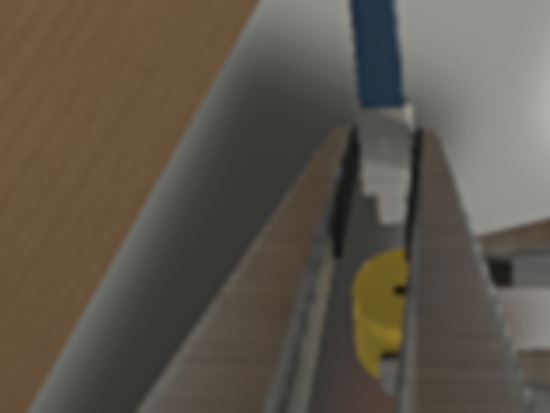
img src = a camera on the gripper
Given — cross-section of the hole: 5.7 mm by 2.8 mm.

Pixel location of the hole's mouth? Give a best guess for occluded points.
[407, 290]

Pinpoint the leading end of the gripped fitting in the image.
[392, 219]

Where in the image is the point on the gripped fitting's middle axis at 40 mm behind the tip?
[375, 25]

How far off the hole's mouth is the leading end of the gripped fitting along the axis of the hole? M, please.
0.0231 m

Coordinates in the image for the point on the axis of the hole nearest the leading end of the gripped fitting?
[404, 199]

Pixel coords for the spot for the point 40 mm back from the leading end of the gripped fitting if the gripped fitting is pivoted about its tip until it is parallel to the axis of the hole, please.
[385, 25]

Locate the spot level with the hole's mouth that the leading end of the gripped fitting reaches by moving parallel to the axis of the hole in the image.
[396, 311]

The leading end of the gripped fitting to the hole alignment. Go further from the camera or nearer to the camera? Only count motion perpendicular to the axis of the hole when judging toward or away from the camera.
further

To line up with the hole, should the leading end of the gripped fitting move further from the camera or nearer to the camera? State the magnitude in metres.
further, 0.0052 m

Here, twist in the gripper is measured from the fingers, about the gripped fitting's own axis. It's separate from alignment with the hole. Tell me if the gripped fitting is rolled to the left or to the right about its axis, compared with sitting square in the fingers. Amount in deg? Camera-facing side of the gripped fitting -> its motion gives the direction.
Unclear from this view: probably between 10° left and 33° right. A closer look or another angle would help.

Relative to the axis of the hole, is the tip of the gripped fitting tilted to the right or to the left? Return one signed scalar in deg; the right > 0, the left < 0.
2

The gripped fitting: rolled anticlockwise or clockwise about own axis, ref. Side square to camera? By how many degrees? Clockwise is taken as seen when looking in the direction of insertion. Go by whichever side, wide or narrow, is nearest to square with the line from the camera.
Hard to tell from this view: somewhere between 35° clockwise and 8° anticlockwise. A closer look or another angle would help.

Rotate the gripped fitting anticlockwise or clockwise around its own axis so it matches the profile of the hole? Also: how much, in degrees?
Unclear from this view: somewhere between 22° clockwise and 21° anticlockwise. I'd look again from closer, or from another side.
